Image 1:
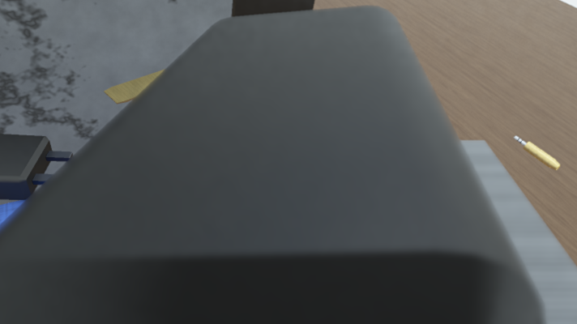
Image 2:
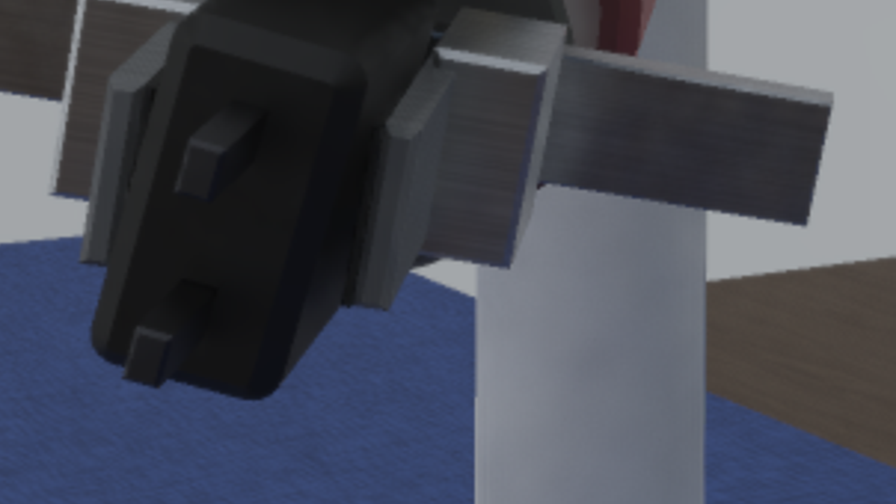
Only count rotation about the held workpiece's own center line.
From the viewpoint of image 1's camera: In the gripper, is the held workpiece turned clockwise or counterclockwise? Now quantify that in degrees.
Counterclockwise, 6°
